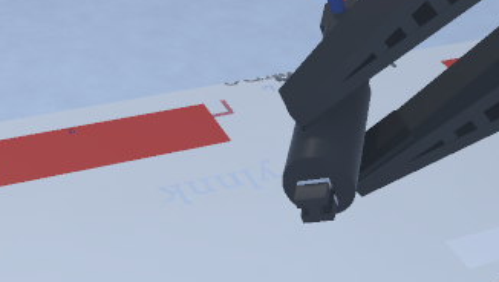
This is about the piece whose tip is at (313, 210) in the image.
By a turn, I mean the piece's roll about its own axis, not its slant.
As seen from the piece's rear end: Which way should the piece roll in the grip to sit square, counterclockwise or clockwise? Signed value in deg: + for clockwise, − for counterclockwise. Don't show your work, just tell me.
+18.1
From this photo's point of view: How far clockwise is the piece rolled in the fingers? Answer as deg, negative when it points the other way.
+18.1
